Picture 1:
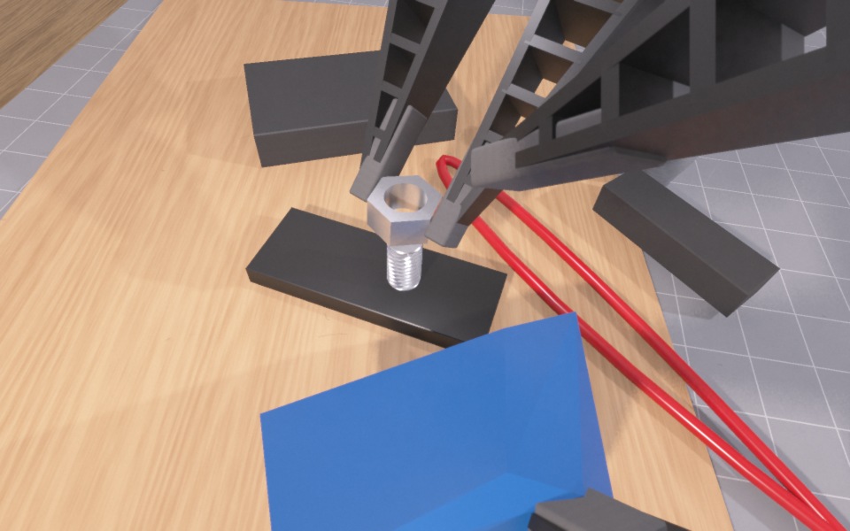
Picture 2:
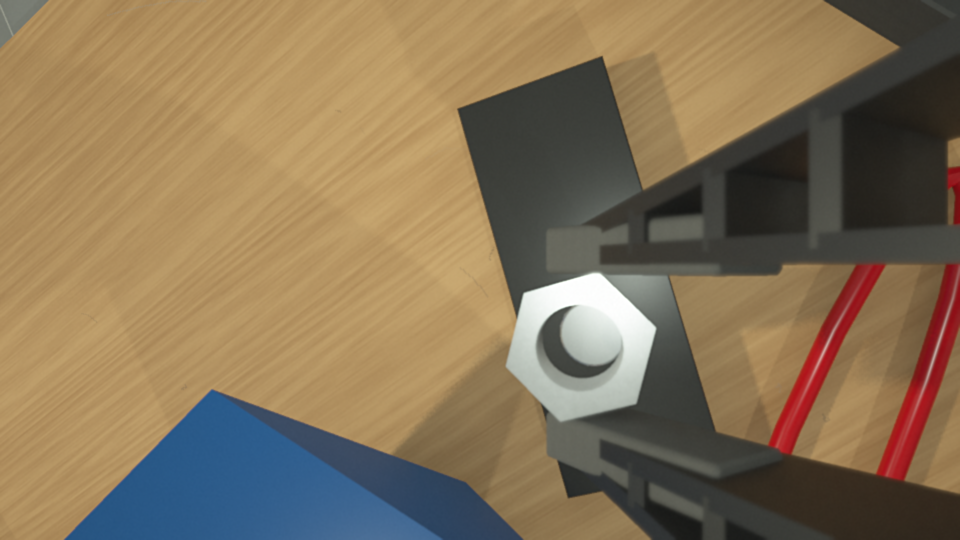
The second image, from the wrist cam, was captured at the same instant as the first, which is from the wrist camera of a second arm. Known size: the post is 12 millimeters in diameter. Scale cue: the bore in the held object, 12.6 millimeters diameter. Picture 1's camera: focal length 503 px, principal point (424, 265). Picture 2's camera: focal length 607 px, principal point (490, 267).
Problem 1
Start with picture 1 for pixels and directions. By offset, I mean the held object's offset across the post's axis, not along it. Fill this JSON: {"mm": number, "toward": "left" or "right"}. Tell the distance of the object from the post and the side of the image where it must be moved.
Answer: {"mm": 1, "toward": "right"}
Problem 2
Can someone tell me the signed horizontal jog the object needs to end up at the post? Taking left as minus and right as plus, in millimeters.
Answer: +1 mm
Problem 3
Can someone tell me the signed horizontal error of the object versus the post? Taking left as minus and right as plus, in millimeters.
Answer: -1 mm
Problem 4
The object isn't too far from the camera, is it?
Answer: No, it isn't.
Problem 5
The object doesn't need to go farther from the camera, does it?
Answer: Yes, it does.
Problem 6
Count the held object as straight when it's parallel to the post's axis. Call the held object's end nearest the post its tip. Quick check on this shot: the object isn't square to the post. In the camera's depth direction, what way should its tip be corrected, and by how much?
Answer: Away from the camera, 2°
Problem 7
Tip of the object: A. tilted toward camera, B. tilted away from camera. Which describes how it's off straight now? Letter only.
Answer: A
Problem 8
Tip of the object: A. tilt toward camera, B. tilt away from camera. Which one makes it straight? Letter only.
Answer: B
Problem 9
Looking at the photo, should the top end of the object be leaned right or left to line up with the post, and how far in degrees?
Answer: Left, 2°
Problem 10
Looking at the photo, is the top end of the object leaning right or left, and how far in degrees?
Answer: Right, 2°
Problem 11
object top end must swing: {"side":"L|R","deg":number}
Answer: {"side":"L","deg":2}
